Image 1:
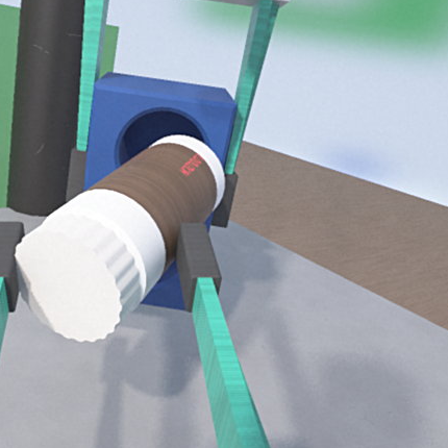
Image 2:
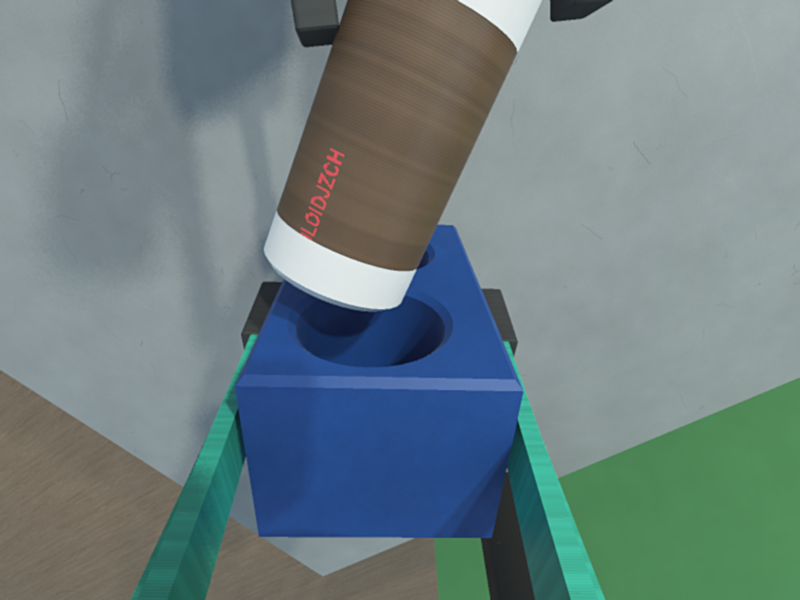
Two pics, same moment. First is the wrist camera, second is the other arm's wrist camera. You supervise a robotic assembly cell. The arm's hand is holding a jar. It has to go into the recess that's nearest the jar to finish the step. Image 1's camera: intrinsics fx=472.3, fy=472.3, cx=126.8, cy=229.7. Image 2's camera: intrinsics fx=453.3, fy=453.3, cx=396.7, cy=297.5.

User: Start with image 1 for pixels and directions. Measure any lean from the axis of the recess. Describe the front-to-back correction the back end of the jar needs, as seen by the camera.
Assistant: Leaning toward the camera

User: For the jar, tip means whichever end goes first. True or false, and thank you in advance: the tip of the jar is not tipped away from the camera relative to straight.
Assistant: True

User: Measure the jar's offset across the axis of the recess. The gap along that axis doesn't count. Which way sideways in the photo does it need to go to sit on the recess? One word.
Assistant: left

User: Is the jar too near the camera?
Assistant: No

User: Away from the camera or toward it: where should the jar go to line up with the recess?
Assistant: Toward it

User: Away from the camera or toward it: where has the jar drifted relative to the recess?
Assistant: Away from it

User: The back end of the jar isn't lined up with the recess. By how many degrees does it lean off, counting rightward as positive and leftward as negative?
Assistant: -22°

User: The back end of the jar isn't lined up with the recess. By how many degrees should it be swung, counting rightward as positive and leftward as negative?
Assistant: +22°
